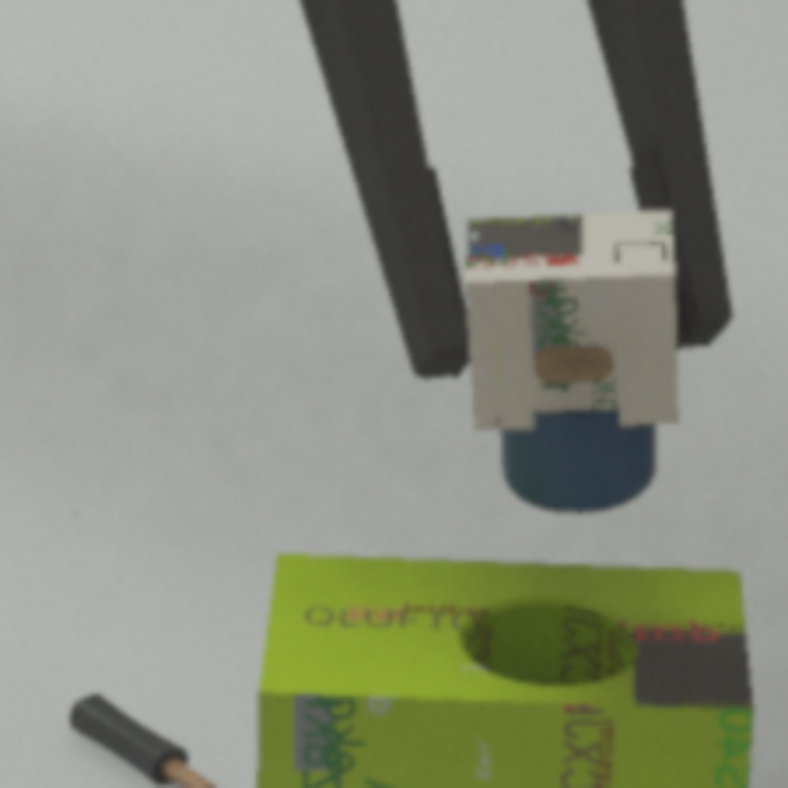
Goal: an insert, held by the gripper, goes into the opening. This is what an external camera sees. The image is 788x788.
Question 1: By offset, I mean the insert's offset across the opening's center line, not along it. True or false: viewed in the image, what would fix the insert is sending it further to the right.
False

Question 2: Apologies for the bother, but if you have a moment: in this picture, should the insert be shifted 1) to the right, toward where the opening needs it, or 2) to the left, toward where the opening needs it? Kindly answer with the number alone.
2

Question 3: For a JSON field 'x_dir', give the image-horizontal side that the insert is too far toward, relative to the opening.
right

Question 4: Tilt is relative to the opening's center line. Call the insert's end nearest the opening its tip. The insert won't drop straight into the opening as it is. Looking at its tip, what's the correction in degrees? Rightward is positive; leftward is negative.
-5°

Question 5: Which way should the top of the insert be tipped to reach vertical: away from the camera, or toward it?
away

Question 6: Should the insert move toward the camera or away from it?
toward
